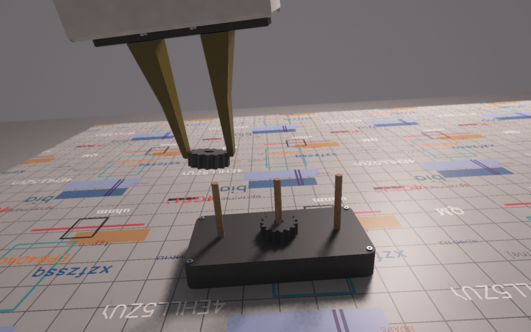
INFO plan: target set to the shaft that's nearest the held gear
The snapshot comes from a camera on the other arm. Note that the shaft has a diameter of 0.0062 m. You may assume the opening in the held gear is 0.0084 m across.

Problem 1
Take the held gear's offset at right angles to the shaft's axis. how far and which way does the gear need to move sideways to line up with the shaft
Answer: 2.9 mm right
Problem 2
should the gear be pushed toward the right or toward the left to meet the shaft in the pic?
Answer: toward the right
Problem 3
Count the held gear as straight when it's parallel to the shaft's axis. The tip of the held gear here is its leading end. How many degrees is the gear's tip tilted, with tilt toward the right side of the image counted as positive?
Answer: -7°
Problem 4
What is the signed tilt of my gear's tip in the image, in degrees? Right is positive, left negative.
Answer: -7°
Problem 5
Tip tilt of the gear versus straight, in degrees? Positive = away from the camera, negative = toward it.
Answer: -8°
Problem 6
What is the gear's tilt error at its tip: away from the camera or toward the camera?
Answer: The tip is off by 8° toward the camera.
